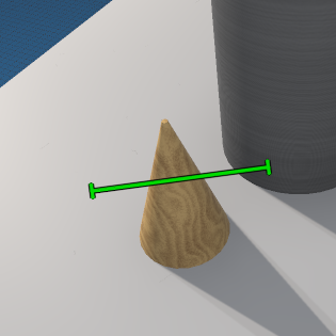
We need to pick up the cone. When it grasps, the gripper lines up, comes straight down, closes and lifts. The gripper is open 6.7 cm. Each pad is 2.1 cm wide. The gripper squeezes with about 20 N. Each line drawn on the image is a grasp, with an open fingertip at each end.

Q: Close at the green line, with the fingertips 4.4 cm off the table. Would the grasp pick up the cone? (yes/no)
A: yes
